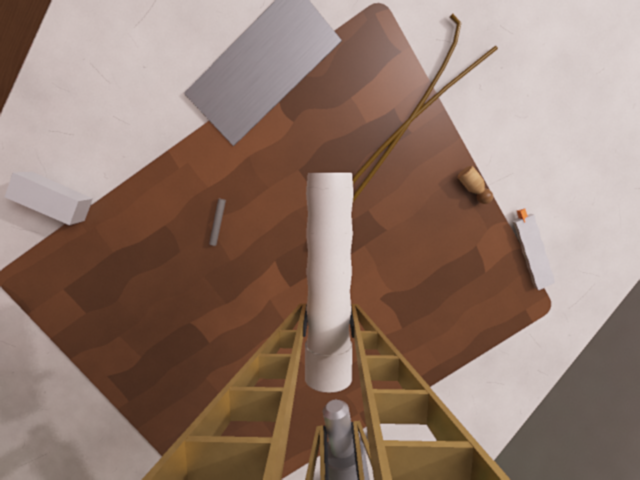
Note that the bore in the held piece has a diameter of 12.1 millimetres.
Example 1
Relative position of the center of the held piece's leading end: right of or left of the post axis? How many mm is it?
Left, 1 mm
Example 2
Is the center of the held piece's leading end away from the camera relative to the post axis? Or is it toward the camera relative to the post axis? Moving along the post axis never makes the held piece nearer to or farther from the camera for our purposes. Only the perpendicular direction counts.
Toward
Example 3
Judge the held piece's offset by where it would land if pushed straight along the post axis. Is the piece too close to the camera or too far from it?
Too close
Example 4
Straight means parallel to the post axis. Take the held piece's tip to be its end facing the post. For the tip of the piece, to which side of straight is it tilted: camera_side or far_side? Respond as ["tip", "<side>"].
["tip", "camera_side"]
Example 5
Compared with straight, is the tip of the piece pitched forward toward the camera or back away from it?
The tip is pitched forward toward the camera.
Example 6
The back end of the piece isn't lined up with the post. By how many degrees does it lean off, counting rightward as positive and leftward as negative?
+10°
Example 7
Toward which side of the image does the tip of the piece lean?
Left
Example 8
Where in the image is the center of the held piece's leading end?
(328, 379)
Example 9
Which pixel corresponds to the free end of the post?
(334, 406)
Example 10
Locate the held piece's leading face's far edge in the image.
(325, 367)
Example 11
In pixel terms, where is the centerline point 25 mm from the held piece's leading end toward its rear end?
(328, 320)
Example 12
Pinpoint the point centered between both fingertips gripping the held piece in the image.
(328, 308)
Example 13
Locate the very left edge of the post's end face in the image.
(326, 407)
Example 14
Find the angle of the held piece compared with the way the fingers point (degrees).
90°
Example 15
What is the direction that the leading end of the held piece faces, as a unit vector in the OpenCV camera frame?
[0.00, 0.98, 0.18]
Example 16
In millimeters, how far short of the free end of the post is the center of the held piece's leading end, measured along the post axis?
17 mm
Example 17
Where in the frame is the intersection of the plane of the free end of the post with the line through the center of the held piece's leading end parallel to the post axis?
(334, 411)
